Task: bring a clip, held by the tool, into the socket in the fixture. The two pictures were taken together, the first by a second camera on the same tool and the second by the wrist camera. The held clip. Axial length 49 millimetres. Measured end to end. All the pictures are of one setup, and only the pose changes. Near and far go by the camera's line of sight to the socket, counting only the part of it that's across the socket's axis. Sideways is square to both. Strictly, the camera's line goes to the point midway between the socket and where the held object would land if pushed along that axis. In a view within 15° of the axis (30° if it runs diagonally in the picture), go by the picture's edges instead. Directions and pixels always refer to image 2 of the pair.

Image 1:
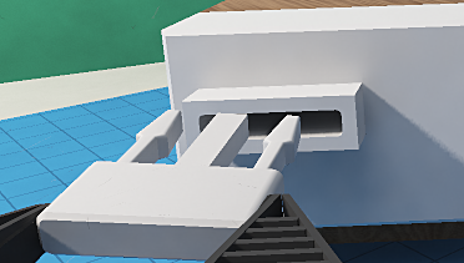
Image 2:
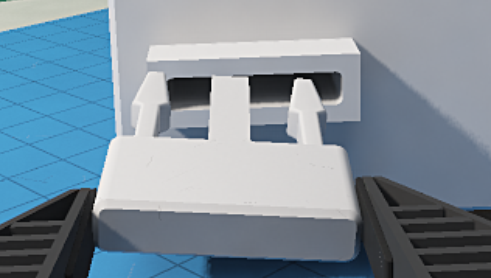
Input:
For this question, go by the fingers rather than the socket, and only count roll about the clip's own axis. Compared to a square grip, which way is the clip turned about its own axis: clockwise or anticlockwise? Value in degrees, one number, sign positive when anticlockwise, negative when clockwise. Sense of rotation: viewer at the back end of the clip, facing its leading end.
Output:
-5
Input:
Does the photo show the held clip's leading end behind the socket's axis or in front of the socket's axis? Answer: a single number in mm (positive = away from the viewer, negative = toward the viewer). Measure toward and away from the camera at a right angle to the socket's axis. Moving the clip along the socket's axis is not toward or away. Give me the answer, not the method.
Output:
-5
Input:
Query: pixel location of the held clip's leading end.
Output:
[229, 89]

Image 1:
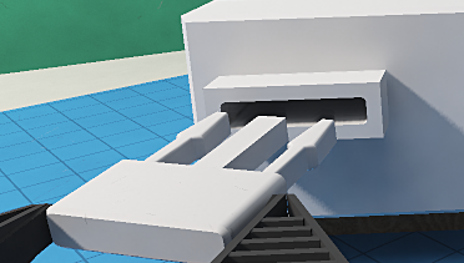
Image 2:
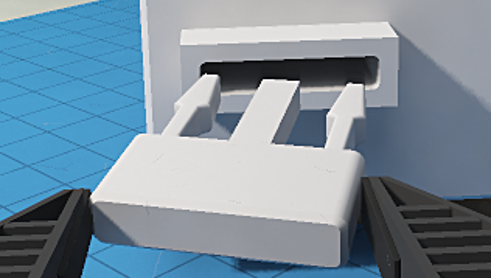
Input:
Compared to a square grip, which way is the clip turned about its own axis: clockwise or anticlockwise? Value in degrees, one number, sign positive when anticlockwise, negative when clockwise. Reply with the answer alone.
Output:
+1
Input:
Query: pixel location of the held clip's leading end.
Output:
[282, 93]

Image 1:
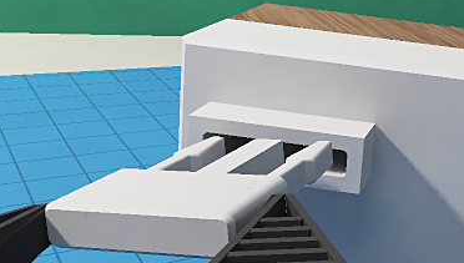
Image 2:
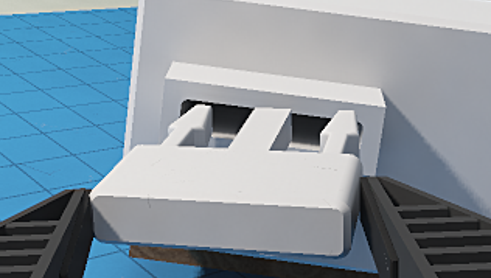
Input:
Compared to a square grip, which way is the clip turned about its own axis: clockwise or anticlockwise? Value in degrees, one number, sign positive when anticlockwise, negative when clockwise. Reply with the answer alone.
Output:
0
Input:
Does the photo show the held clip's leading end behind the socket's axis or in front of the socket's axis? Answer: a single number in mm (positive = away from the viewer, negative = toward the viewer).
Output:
-2
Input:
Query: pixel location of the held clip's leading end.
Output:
[274, 122]

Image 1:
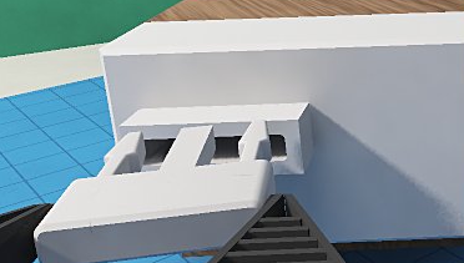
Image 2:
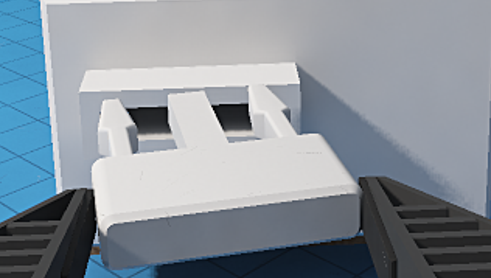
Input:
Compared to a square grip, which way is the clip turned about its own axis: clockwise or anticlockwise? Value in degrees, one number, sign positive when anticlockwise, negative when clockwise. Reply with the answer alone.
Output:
0
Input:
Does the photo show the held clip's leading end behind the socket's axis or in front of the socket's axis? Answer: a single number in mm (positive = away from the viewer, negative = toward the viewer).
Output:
-6
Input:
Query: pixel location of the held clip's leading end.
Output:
[186, 106]

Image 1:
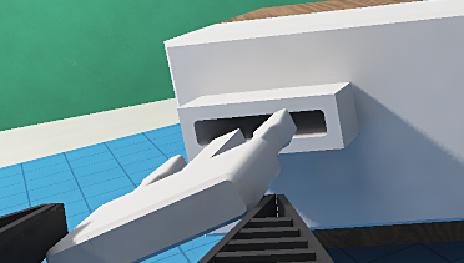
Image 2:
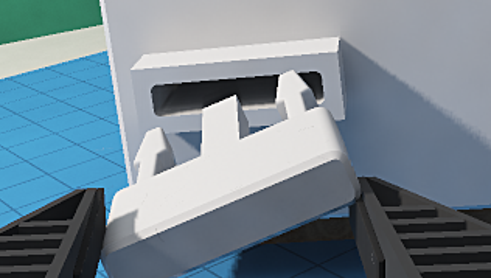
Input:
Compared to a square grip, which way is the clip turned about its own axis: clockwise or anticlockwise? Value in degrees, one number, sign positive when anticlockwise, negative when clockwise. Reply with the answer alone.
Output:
+22
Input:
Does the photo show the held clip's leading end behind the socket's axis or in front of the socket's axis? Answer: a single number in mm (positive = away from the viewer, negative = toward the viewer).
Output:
0
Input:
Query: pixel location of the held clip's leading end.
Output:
[225, 114]
